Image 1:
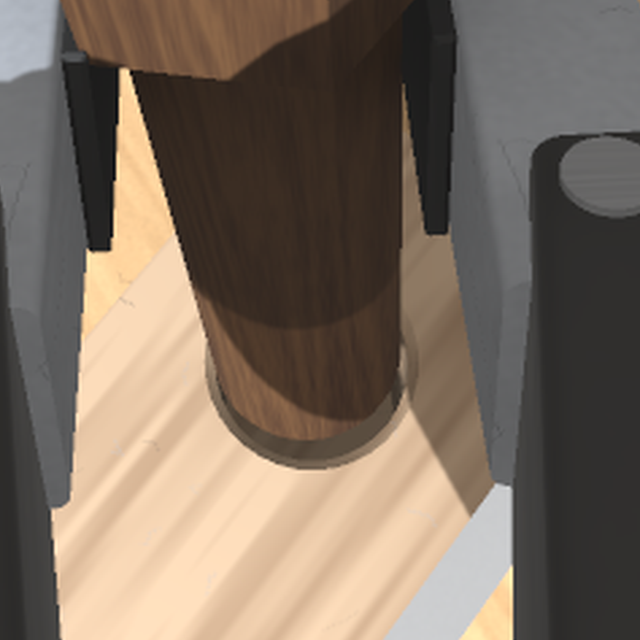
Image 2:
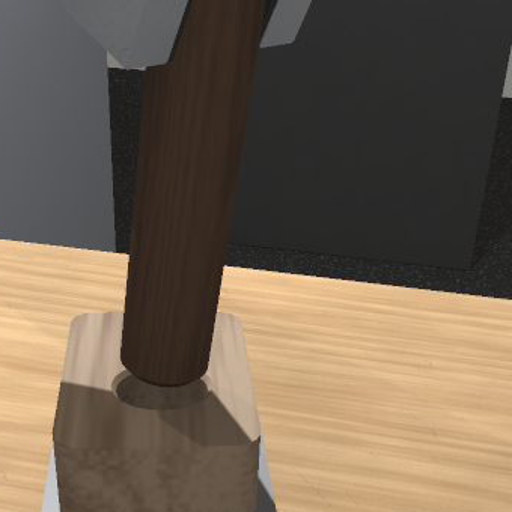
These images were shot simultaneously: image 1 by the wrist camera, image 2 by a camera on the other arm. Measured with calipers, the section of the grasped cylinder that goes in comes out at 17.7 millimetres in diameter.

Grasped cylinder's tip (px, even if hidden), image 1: (307, 352)
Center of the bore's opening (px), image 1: (311, 359)
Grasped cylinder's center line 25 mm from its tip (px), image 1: (293, 253)
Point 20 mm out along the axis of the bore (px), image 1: (313, 313)
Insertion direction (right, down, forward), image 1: [0.01, 0.41, 0.91]
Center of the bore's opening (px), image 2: (162, 385)
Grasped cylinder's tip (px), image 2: (163, 369)
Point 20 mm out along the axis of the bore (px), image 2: (160, 291)
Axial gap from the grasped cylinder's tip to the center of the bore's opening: 3.5 mm
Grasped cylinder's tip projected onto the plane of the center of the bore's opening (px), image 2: (163, 384)
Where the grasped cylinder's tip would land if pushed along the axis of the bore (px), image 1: (307, 359)
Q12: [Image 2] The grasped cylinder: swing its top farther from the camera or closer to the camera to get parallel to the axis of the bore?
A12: Farther
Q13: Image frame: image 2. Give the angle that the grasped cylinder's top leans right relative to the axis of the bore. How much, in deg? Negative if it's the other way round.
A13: 7
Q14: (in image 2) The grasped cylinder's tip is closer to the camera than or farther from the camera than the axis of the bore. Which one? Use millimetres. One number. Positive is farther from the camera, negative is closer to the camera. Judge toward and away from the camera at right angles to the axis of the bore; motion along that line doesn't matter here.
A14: 0.3
